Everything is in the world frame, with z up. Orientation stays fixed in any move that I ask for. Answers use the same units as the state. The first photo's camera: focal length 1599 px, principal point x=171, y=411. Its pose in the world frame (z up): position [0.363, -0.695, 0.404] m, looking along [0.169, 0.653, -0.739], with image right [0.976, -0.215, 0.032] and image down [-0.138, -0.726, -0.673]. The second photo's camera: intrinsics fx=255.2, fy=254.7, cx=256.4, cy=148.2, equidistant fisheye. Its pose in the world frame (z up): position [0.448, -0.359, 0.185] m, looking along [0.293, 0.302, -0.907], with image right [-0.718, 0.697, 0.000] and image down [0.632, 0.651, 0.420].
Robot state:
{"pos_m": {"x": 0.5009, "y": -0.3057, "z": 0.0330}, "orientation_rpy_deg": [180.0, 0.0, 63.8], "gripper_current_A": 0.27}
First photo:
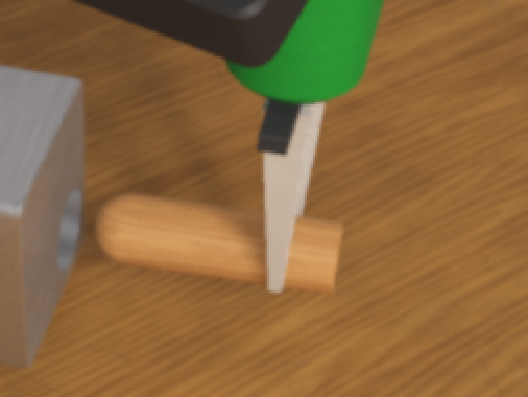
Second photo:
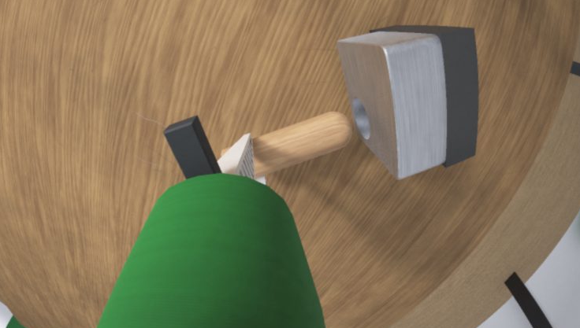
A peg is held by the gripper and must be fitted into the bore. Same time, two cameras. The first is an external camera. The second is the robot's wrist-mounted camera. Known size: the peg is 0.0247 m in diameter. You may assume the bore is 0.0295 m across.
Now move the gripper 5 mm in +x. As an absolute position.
{"x": 0.5059, "y": -0.3057, "z": 0.0330}
